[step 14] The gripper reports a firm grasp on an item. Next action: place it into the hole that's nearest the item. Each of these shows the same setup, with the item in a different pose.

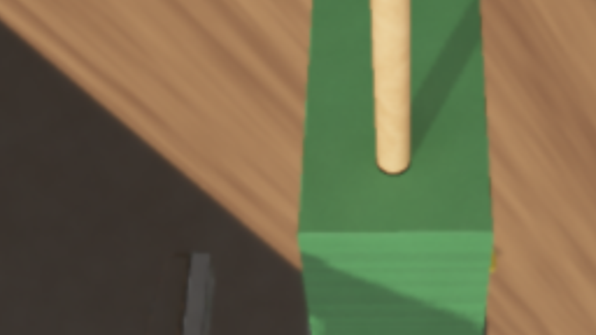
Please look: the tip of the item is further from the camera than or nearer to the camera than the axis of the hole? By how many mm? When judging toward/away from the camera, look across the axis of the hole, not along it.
0 mm

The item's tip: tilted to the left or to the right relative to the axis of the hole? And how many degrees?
0°

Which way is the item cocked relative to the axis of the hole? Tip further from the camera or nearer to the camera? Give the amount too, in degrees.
0°

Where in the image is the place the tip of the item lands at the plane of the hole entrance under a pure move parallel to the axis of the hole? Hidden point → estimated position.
(393, 161)

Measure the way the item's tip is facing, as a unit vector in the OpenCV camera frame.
[0.00, 0.60, 0.80]

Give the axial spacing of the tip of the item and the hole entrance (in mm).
0

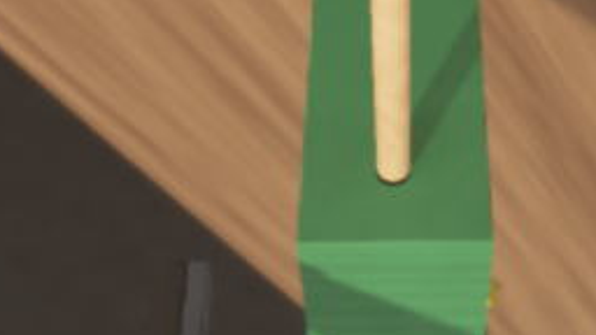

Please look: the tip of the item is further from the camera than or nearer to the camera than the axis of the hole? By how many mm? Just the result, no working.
0 mm

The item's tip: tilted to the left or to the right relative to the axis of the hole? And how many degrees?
0°

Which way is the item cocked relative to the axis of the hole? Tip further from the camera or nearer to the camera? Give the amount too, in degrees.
0°

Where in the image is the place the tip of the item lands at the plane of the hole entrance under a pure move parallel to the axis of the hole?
(393, 171)

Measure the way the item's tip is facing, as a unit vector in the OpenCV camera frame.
[0.00, 0.63, 0.78]

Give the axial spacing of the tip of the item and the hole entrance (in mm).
1

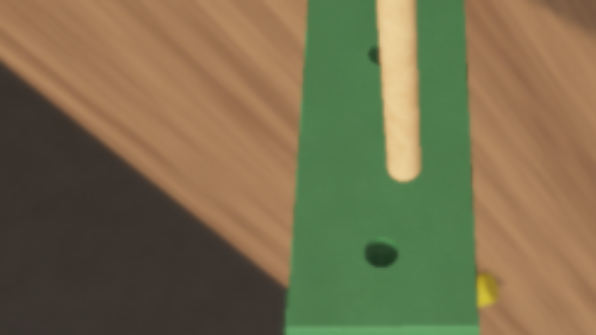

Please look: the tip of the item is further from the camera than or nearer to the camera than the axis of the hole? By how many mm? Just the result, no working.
7 mm further

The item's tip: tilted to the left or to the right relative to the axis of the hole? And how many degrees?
1° right

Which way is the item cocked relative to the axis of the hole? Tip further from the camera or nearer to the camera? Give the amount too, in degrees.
2° nearer

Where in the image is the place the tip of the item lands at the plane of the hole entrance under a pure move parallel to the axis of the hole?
(405, 208)

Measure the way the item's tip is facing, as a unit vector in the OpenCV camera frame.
[0.02, 0.63, 0.77]

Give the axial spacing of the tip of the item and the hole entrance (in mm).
10

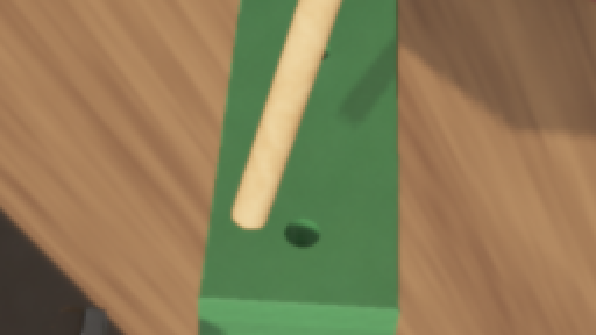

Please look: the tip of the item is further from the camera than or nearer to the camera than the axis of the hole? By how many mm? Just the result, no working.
5 mm nearer

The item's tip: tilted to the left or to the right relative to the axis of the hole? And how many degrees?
12° left

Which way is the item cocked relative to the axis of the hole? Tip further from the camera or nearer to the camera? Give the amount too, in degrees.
12° nearer

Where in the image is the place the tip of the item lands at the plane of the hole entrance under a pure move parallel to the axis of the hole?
(247, 257)

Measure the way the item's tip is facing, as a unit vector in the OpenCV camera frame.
[-0.32, 0.79, 0.52]

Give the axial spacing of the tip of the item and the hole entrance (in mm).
8

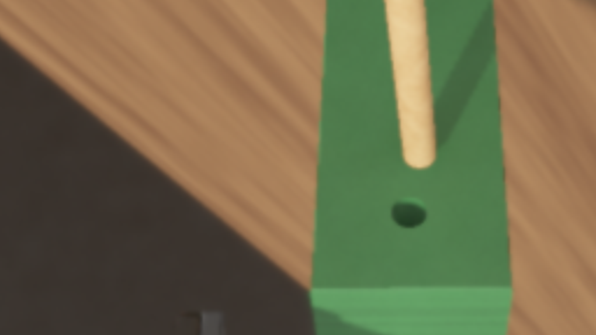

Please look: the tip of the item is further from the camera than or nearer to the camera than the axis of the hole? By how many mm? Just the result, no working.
9 mm further

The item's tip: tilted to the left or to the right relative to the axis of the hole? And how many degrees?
4° right

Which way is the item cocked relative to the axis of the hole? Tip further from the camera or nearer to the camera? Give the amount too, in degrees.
1° further

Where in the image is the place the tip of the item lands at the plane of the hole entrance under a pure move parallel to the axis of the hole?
(420, 159)

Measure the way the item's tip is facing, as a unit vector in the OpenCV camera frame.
[0.06, 0.59, 0.81]

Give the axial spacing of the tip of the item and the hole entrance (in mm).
1

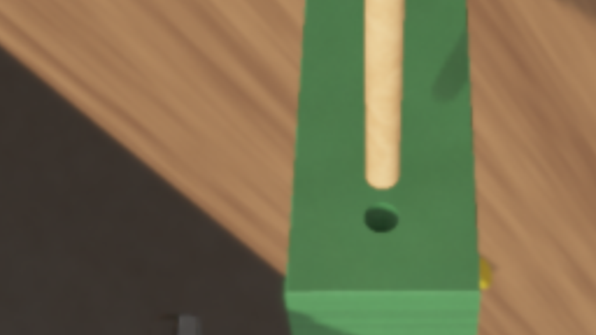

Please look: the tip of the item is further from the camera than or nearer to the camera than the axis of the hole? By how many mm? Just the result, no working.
3 mm further

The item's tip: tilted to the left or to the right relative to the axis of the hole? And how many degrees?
2° left

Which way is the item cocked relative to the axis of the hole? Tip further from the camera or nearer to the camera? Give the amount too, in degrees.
4° nearer

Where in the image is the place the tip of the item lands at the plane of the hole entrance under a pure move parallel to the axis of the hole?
(383, 199)

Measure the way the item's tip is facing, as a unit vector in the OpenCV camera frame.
[-0.03, 0.66, 0.75]

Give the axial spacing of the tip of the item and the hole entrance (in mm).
6
